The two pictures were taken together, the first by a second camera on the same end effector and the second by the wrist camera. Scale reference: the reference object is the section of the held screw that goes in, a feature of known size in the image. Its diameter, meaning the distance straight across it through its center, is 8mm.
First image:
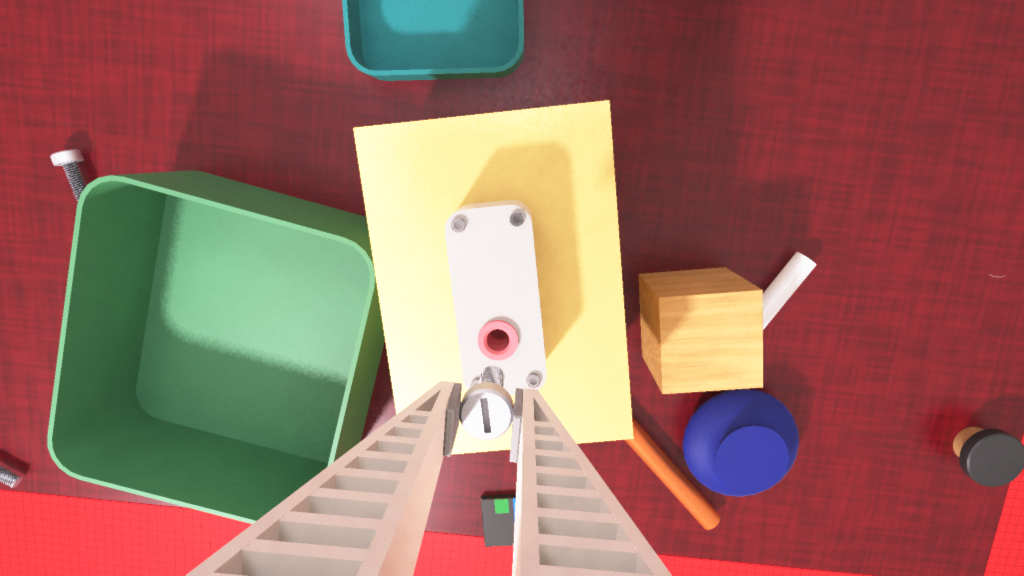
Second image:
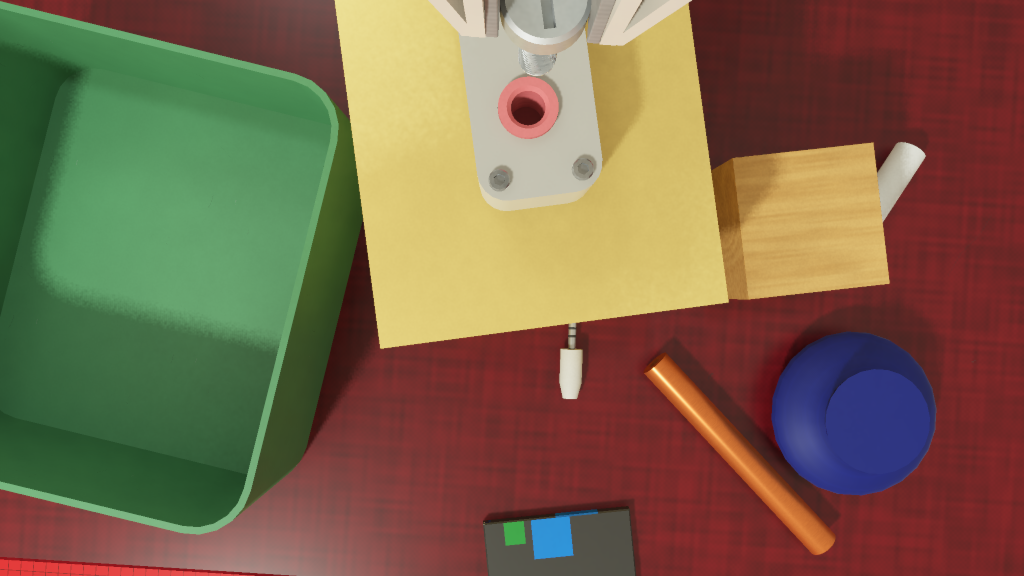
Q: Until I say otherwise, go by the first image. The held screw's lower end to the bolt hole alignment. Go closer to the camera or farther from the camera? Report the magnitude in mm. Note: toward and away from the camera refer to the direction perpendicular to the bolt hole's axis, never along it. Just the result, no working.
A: 0 mm

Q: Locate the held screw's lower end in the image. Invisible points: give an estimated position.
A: (492, 376)

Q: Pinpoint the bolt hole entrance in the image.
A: (497, 341)

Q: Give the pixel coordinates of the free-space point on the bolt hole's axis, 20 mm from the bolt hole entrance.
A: (494, 357)

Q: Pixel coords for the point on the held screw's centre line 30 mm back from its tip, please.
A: (486, 413)

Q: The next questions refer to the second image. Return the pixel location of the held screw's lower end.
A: (536, 57)

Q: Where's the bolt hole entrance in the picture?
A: (528, 107)

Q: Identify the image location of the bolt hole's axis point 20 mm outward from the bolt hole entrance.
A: (531, 85)

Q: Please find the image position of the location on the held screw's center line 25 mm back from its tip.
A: (543, 12)

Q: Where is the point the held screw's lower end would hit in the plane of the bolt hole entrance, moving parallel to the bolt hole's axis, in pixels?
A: (529, 106)

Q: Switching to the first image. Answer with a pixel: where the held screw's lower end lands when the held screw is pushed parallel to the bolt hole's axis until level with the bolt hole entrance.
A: (498, 340)

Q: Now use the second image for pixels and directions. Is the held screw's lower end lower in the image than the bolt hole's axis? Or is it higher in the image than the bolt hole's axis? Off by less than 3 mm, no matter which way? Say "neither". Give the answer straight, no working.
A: neither
